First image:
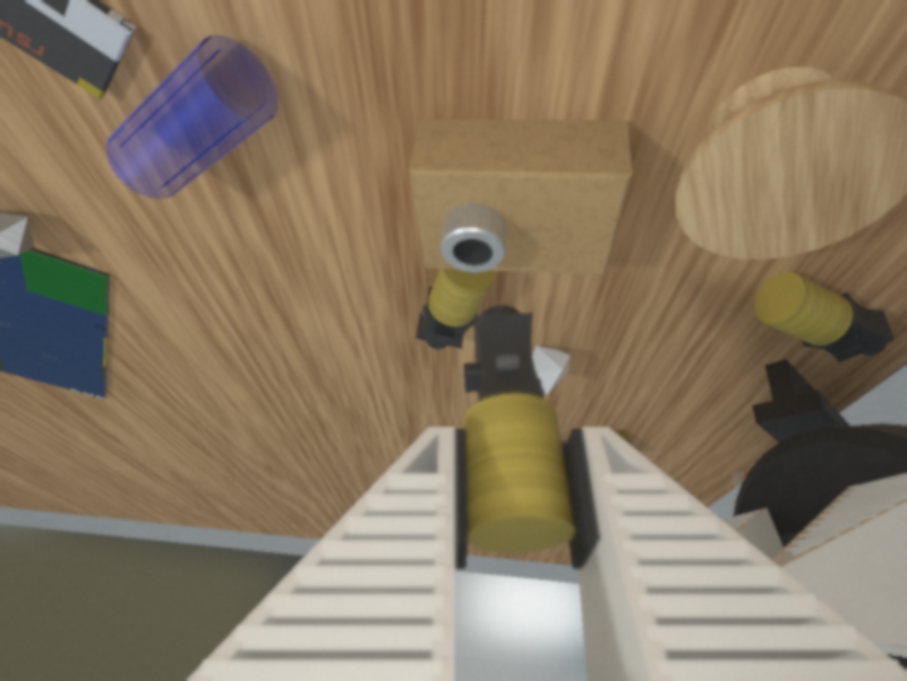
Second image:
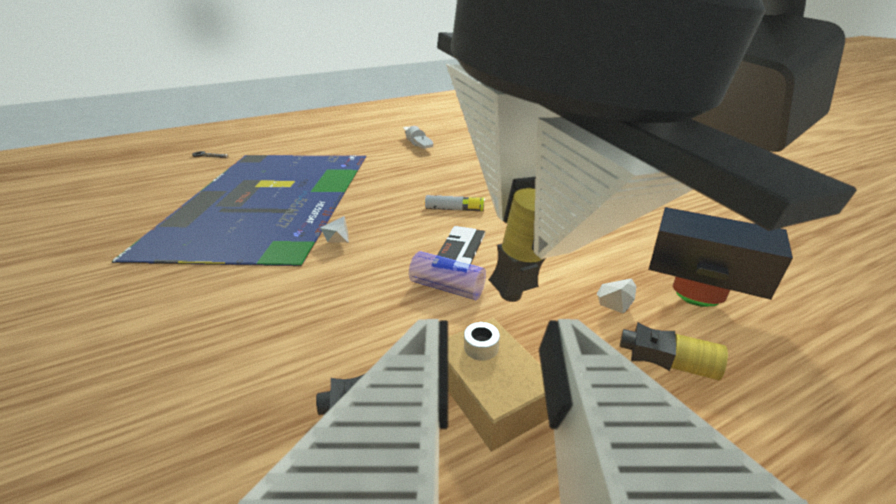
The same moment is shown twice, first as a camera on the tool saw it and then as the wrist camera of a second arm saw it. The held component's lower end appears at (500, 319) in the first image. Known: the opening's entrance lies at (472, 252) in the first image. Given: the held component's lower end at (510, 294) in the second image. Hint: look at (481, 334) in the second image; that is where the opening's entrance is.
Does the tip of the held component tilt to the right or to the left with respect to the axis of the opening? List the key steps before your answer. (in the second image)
Tip at (510, 294)
30 mm back along its center line: (529, 228)
If it were straight, that would be at (515, 225)
The difference has a component of 14.2 px to the right
At about 3.01 px/mm, that's 14.2 / 3.01 = 4.7 mm
Its tail end leans asin(4.7 / 30) = 9° that way, so its tip points to the left
Answer: Left
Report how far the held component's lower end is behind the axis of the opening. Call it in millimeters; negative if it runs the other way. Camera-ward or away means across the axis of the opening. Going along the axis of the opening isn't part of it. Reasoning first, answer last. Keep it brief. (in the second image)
The second image: tip at (510, 294), opening at (481, 334)
The first image: tip at (500, 319), opening at (472, 252)
Let g be the gap along the axis, d the offset away from the second image's camera, and s the offset to the right in the second image
s ≈ 10.2 mm
In the second image it looks 15.0 mm out along the axis: 0.72 g + 0.69 d - 0.03 s = 15.0
In the first image it looks 11.9 mm out along the axis: 0.76 g - 0.34 d - 0.56 s = 11.9
Solving: g = 22.6 mm, d = -1.4 mm
Answer: -1.4
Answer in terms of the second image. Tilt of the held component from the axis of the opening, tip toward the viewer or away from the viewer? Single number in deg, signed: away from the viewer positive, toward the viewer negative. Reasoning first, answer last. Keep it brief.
Tip at (510, 294)
30 mm back along its center line: (529, 228)
If it were straight, that would be at (515, 225)
The difference has a component of 1.7 px toward the viewer
At about 1.47 px/mm, that's 1.7 / 1.47 = 1.2 mm
Its tail end leans asin(1.2 / 30) = 2° that way, so its tip points away from the viewer
Answer: 2
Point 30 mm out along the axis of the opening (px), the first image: (460, 370)
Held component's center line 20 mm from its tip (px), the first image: (509, 410)
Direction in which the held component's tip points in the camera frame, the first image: [-0.02, -0.79, 0.62]
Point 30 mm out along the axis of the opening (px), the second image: (483, 274)
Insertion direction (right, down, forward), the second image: [0.02, 0.84, 0.54]
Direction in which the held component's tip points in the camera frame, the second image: [-0.13, 0.80, 0.59]
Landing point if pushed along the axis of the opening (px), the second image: (506, 338)
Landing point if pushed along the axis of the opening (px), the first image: (506, 230)
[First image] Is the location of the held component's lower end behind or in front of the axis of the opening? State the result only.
In front
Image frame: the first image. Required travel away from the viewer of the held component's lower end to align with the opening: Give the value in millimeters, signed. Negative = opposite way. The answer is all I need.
7.7
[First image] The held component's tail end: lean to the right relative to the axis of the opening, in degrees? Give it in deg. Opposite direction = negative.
7
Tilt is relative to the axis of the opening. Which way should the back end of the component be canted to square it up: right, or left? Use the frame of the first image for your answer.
It should be canted left.
